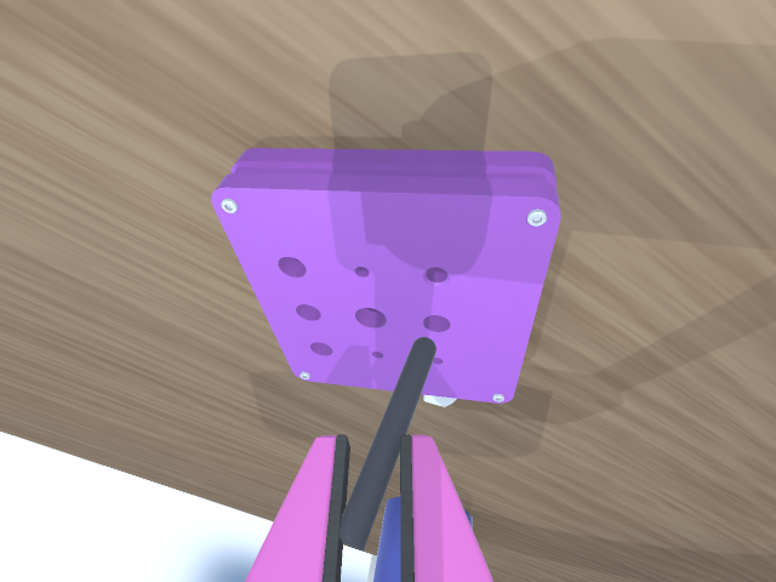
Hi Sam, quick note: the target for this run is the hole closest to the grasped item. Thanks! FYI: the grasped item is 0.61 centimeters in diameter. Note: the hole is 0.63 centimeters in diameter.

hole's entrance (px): (436, 276)
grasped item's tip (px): (427, 339)
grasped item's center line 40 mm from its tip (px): (365, 499)
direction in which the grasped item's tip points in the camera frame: [0.36, -0.71, 0.60]
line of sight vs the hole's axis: 46 degrees
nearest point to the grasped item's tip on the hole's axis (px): (427, 339)
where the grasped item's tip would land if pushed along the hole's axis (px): (436, 276)
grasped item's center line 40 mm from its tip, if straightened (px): (403, 510)
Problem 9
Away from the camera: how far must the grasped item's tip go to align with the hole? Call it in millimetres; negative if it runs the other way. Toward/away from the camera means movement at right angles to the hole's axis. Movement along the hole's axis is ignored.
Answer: 0.0
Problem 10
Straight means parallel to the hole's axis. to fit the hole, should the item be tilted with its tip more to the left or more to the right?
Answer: left
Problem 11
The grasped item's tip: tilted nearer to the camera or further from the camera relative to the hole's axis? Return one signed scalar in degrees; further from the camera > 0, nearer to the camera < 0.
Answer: -1
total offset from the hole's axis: 0.1 mm
